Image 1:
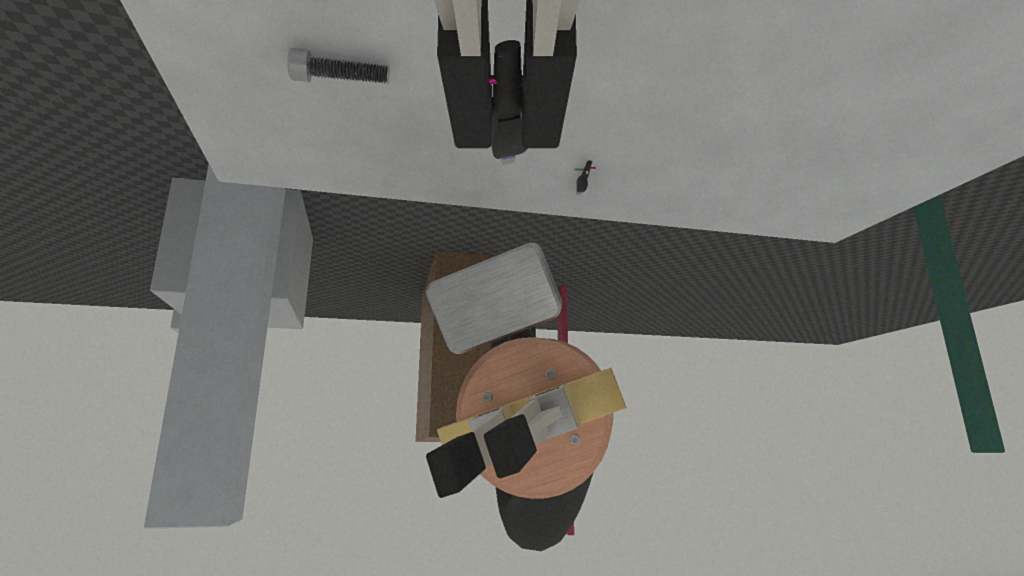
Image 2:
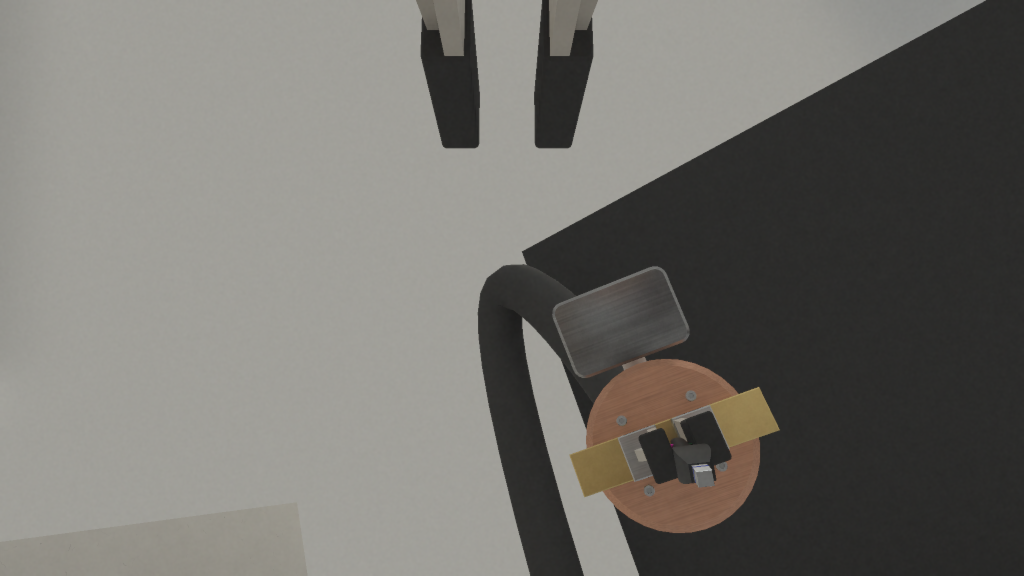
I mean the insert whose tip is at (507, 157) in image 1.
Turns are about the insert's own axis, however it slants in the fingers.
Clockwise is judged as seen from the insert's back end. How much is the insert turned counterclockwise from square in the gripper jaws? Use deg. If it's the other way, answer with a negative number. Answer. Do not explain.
12.4
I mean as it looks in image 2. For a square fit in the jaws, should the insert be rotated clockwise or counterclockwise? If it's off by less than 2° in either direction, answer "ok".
counterclockwise
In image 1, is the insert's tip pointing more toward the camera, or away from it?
away
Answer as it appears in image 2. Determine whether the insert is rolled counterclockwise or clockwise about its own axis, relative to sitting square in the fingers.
clockwise
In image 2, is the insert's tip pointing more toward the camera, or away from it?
toward
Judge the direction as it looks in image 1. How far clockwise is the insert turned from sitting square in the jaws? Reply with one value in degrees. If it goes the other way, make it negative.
-12.4
